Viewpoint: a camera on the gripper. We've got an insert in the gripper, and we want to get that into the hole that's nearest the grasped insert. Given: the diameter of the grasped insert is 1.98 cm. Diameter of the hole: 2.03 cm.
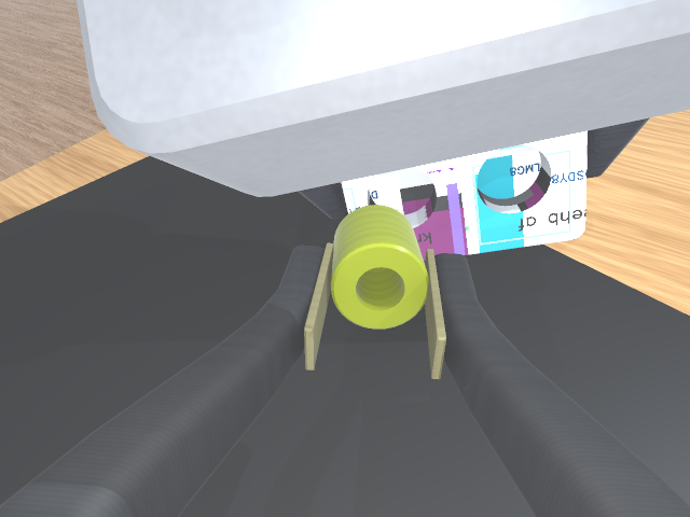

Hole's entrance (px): [401, 198]
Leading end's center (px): [374, 243]
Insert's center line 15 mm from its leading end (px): [378, 271]
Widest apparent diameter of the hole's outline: 70 px
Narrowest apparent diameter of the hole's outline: 64 px
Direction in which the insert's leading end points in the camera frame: [0.00, -0.44, 0.90]
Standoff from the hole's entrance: 28.4 mm
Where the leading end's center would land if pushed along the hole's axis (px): [378, 198]
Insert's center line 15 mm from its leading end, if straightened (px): [372, 275]
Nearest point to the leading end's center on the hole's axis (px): [402, 243]
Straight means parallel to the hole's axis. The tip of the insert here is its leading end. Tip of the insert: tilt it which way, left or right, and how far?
4.9° to the right
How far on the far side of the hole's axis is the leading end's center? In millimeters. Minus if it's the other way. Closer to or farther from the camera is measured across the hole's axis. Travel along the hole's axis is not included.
0.1
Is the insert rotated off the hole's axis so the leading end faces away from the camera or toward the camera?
Away
